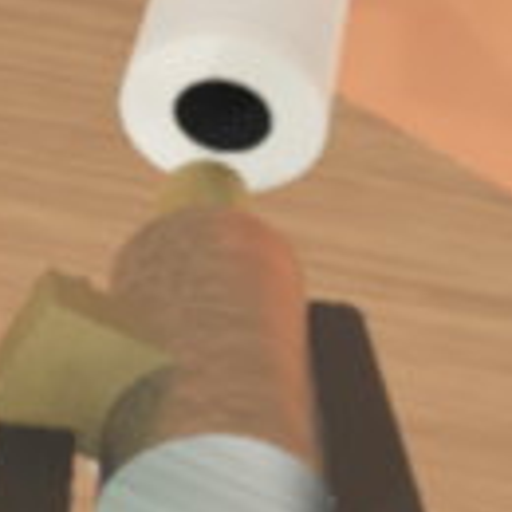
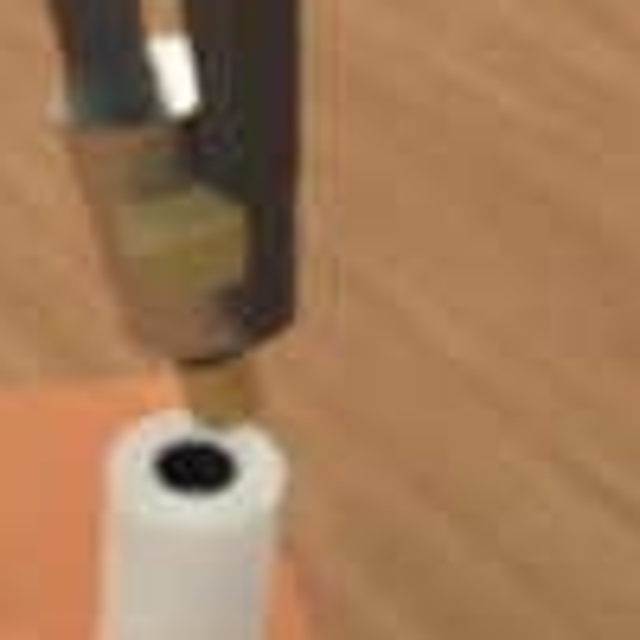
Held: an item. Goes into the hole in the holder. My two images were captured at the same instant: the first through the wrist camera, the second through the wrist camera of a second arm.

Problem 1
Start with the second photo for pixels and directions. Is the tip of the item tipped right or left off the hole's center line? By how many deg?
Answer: Right, 16°

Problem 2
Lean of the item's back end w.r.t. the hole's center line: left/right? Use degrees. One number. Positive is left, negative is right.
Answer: 16

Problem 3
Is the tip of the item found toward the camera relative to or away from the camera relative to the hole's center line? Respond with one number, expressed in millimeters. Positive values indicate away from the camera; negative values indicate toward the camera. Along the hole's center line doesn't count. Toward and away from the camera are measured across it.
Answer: 2.6

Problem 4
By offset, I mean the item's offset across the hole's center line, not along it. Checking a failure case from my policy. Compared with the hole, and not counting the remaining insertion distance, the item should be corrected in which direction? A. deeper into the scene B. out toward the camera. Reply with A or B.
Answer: B
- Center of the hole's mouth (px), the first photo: (222, 116)
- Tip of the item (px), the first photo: (204, 195)
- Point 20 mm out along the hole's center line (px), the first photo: (190, 249)
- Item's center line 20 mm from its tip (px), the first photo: (207, 310)
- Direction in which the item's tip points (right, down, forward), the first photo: [-0.01, -0.47, 0.88]
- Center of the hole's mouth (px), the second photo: (195, 467)
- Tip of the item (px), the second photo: (227, 408)
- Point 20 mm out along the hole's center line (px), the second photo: (205, 345)
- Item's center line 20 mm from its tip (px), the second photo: (193, 284)
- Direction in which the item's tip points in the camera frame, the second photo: [0.31, 0.80, 0.51]
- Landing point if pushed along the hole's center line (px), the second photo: (223, 456)
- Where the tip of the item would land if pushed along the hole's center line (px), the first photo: (216, 143)

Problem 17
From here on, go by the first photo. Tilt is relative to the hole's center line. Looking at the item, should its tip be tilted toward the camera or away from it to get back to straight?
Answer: toward
